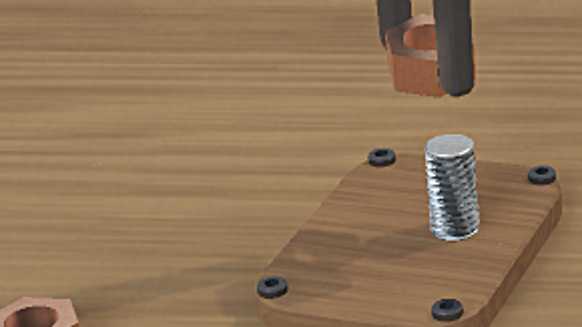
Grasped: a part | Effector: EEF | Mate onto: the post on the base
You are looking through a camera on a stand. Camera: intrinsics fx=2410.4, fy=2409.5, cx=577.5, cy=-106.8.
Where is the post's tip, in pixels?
(449,144)

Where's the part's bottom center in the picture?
(431,74)

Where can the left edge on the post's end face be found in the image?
(424,146)

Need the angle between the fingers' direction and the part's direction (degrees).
7°

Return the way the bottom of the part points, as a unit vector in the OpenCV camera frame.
[0.04, 0.89, 0.46]

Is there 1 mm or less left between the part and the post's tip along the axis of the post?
No

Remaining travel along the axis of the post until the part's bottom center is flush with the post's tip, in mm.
13.6 mm

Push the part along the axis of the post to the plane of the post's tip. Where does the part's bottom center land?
(436,136)

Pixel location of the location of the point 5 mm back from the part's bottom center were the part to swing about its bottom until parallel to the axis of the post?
(430,51)

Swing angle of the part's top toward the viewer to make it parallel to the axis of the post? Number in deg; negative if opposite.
-7

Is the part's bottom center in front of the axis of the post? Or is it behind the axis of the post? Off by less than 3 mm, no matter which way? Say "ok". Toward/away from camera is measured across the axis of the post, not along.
Behind

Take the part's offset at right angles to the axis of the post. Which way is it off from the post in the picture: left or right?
Left
